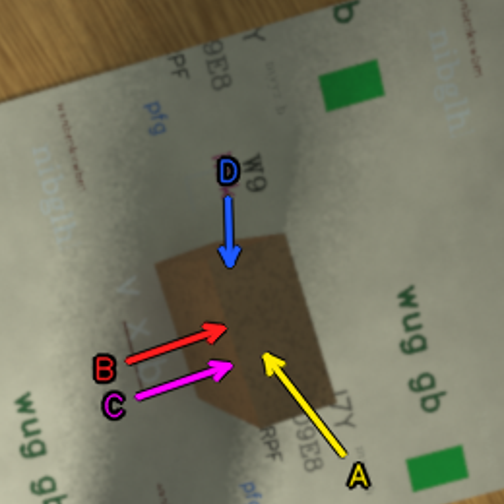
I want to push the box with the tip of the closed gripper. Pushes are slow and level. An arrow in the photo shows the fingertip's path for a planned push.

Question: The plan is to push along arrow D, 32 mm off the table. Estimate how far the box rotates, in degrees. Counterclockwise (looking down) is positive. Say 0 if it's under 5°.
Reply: 0
